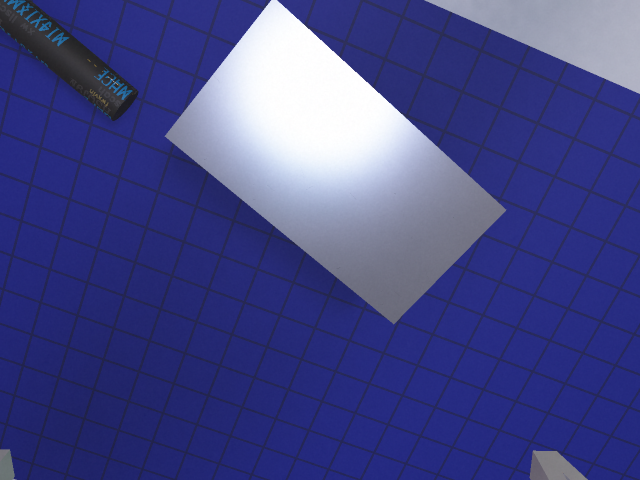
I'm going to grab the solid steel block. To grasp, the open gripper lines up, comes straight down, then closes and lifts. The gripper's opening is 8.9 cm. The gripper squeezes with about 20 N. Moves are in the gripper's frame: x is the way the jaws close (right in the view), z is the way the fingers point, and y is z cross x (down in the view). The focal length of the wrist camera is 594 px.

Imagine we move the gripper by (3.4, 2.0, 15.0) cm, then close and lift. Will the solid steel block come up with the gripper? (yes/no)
no
